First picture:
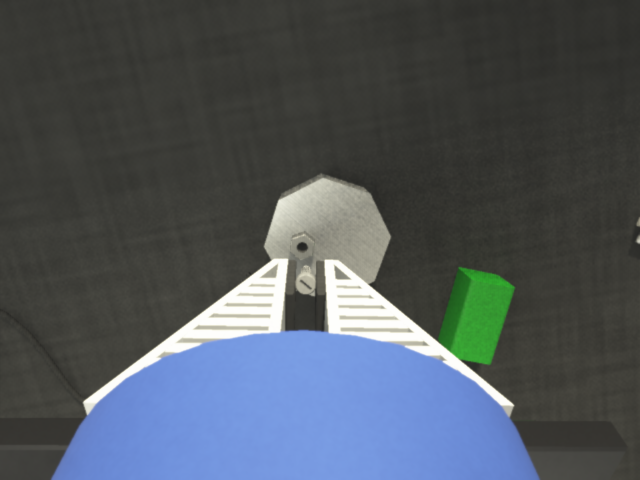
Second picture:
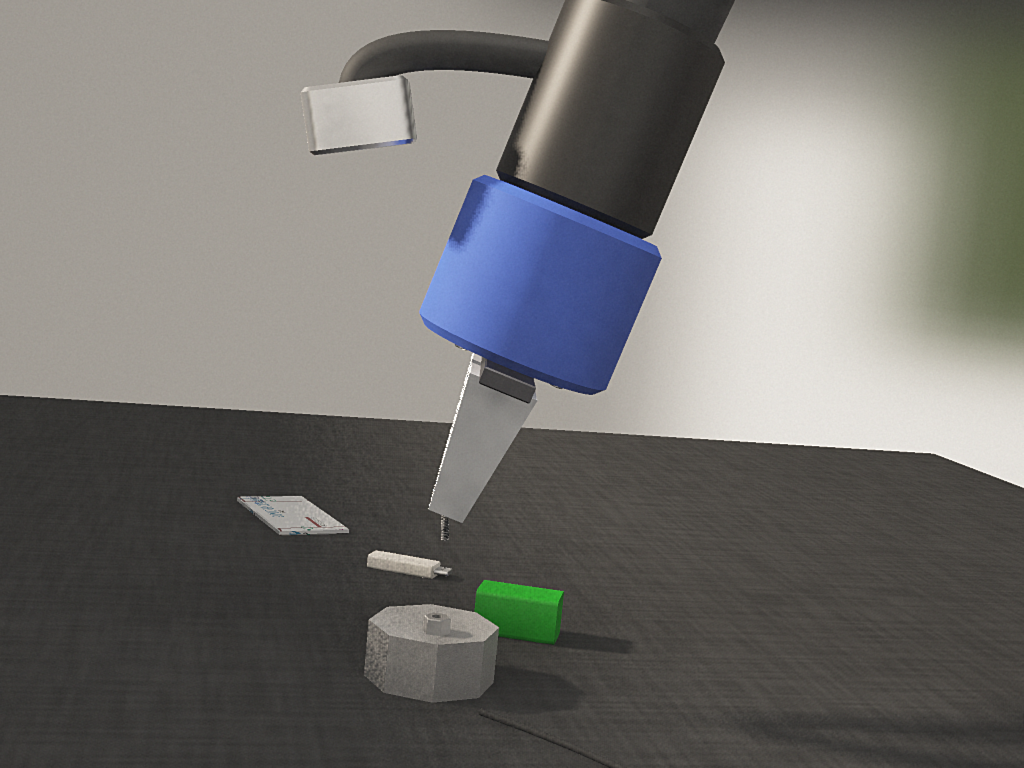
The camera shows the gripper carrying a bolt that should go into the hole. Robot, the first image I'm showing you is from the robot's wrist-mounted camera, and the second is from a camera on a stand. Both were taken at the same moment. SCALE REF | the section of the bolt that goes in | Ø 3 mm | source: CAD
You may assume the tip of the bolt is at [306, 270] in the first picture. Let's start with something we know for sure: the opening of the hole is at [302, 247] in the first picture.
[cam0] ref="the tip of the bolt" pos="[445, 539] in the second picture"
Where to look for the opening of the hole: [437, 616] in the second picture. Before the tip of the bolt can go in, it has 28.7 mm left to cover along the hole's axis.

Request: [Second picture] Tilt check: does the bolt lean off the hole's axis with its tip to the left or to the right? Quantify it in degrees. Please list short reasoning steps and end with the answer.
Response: Tip at [445, 539]
10 mm back along its center line: [445, 512]
If it were straight, that would be at [447, 513]
The difference has a component of 2.5 px to the left
At about 2.73 px/mm, that's 2.5 / 2.73 = 0.9 mm
Its back end leans asin(0.9 / 10) = 5° that way, so its tip points to the right
Answer: 5° right
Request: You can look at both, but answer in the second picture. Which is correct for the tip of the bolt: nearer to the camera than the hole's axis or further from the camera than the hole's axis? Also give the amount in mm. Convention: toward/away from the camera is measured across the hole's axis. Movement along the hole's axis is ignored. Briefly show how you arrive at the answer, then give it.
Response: The second picture: tip at [445, 539], hole at [437, 616]
The first picture: tip at [306, 270], hole at [302, 247]
Let g be the gap along the axis, d the offset away from the second picture's camera, and s the offset to the right in the second picture
s ≈ 0.2 mm
In the second picture it looks 27.9 mm out along the axis: 0.96 g + 0.29 d = 27.9
In the first picture it looks 1.6 mm across the axis (right is positive): 1.0 d + 0.05 s = 1.6
Solving: g = 28.6 mm, d = 1.6 mm
Answer: 1.6 mm further
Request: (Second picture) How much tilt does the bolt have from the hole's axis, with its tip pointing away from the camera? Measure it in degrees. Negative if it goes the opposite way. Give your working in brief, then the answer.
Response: If it were straight, the bolt would be seen about 76° from end-on
It's seen about 76° from end-on
Its back end leans 76 - 76 = 0°
Answer: 0
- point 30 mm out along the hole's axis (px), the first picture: [300, 270]
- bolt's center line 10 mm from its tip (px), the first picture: [305, 277]
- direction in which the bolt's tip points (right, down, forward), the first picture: [-0.04, -0.13, 0.99]
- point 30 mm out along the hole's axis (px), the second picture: [444, 537]
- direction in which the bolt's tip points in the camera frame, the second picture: [-0.01, 0.99, 0.13]
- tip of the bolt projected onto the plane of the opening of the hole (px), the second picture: [438, 615]
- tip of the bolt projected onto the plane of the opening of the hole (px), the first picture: [306, 247]
